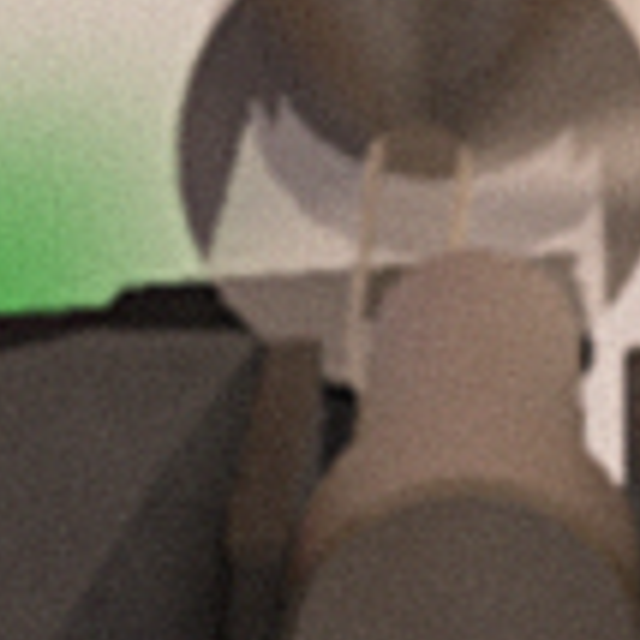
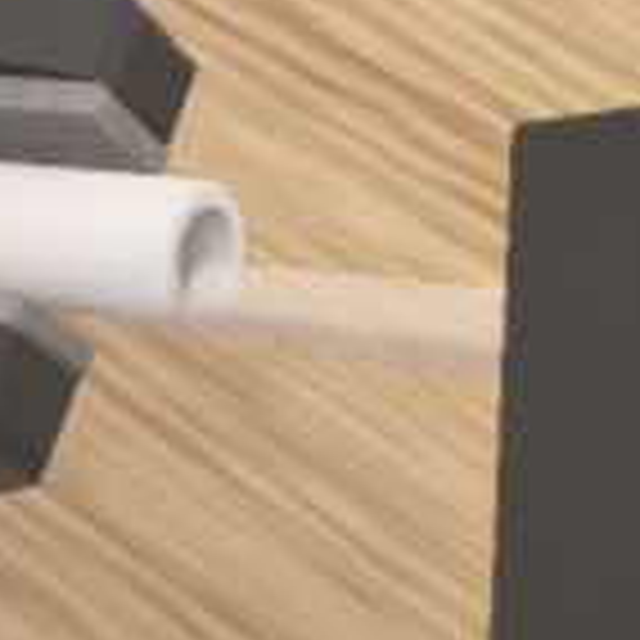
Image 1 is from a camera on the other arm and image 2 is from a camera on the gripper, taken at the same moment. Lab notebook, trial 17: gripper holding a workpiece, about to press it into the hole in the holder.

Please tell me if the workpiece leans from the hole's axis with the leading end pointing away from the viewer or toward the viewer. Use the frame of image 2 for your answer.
toward
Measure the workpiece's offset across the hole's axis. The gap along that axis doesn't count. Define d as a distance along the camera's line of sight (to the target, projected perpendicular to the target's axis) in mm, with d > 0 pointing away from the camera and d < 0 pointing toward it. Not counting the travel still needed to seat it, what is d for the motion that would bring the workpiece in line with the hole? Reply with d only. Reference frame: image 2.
2.0
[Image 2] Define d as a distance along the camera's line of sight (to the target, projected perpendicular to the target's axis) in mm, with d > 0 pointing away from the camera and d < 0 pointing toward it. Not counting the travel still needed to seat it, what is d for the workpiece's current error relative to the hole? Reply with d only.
-2.0
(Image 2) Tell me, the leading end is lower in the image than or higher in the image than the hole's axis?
lower
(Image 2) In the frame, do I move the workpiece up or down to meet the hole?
up
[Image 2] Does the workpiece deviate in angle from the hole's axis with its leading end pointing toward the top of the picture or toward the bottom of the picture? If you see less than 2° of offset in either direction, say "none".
none
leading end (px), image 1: (397, 359)
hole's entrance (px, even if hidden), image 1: (473, 352)
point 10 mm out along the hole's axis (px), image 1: (475, 276)
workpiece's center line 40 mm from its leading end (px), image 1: (433, 51)
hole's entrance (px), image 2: (207, 254)
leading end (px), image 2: (205, 298)
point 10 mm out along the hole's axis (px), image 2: (355, 269)
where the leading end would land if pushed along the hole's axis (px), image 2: (182, 295)
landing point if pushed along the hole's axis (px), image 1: (396, 372)
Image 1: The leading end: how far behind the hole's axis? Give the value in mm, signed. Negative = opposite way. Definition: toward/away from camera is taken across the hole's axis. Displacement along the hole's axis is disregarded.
1.0
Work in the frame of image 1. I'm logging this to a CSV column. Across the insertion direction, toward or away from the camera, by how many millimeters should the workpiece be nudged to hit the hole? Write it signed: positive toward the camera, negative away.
1.0
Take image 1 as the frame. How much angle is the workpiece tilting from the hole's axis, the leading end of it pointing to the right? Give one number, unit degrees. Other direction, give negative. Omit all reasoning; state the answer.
-1
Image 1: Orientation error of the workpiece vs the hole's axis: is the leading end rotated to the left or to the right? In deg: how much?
left, 1°
